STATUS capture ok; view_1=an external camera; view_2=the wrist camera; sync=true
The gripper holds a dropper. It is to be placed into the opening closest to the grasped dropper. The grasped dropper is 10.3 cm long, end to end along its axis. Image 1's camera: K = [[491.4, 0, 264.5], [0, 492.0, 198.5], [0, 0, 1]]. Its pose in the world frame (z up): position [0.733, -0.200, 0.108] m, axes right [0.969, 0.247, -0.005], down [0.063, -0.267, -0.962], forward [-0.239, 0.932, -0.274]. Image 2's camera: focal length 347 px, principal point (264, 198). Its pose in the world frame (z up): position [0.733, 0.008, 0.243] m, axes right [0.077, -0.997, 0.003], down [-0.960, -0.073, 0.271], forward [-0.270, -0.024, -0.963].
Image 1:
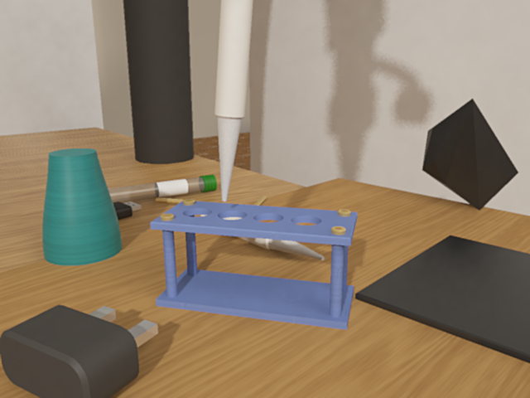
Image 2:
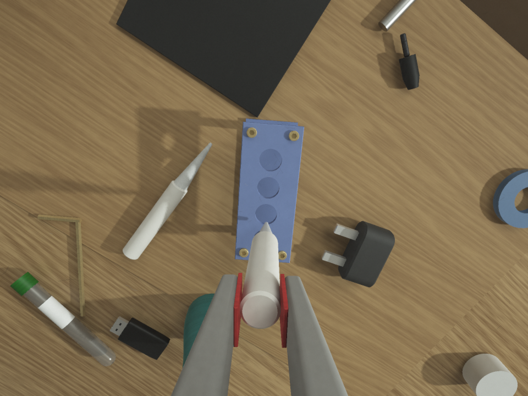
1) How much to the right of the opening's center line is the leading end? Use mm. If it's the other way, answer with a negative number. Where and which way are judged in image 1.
-3

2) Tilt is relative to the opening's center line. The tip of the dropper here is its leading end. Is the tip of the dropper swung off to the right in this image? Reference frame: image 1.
No.

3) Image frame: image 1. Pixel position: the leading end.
(224, 200)

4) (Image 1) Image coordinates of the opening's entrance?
(232, 215)

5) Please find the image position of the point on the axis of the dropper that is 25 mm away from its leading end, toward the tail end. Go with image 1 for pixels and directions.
(227, 145)

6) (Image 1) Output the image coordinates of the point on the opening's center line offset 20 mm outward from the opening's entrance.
(231, 171)

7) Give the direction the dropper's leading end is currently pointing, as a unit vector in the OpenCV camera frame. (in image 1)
[-0.08, 0.96, 0.26]

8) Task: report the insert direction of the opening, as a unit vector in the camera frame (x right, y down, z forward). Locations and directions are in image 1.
[0.01, 0.96, 0.27]

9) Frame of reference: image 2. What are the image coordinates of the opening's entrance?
(266, 214)

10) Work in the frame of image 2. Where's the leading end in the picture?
(266, 223)

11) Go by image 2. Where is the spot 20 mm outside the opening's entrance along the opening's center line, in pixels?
(266, 225)

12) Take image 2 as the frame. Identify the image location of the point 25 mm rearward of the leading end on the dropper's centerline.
(265, 235)

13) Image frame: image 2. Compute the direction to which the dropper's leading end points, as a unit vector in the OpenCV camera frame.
[0.03, -0.19, 0.98]

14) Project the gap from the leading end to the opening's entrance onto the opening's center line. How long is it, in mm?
7 mm

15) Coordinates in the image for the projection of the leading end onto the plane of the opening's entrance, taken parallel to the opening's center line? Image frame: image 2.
(266, 219)

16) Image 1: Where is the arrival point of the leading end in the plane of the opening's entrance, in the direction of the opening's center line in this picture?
(224, 214)

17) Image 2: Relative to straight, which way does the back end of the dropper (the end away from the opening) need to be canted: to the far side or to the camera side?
Far side
